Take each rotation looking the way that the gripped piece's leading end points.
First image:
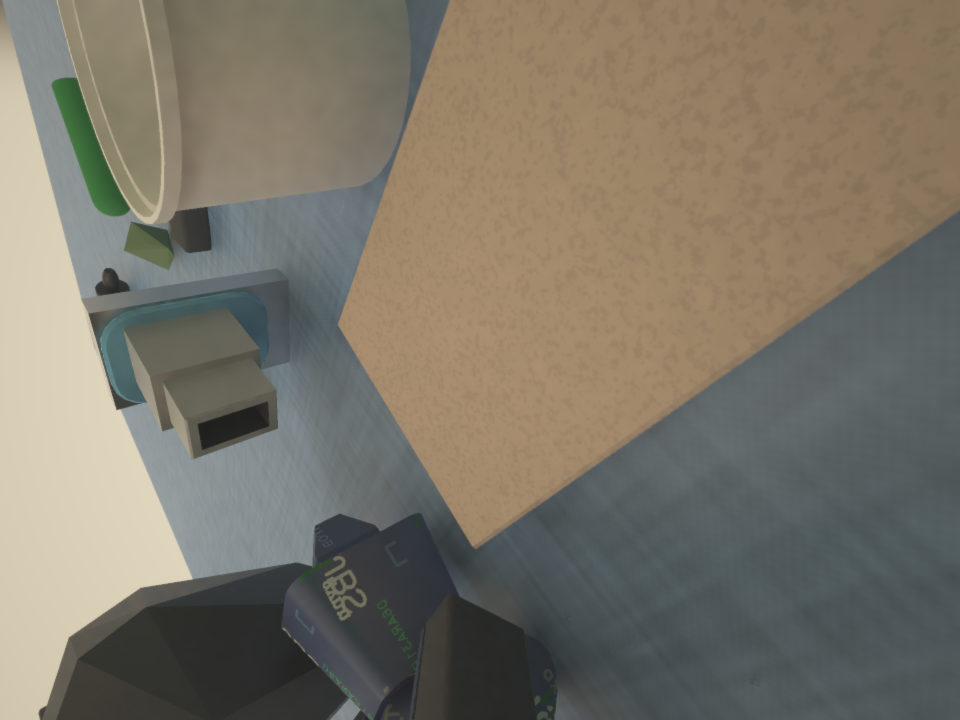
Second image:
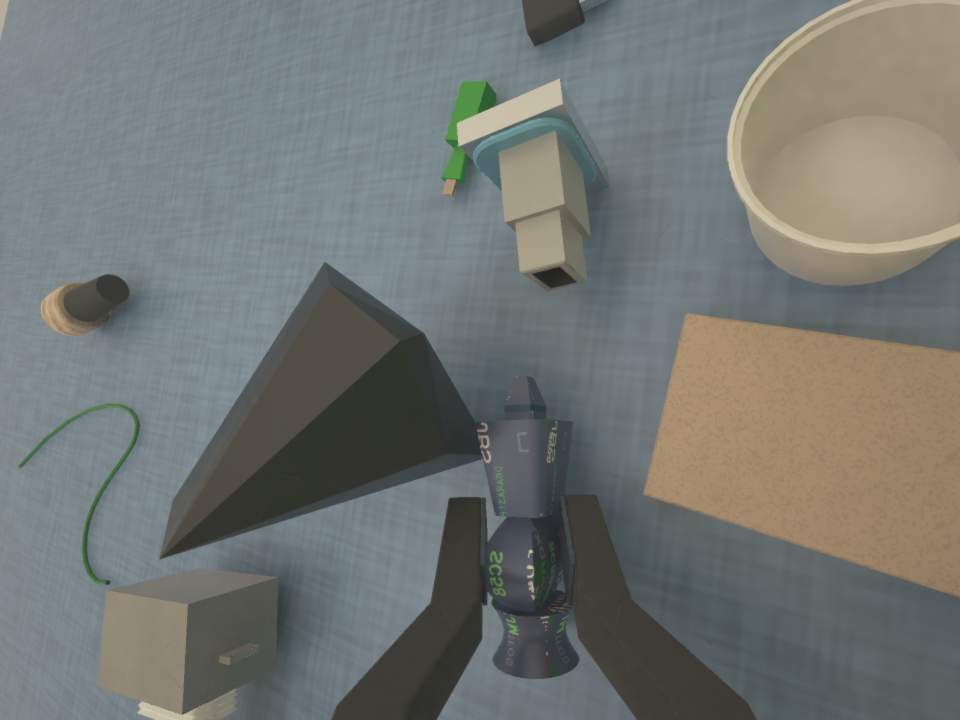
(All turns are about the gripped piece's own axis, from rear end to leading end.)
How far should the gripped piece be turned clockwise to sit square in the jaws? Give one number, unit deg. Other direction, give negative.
22
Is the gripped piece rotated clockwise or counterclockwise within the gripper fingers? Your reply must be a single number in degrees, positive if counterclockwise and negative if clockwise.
22
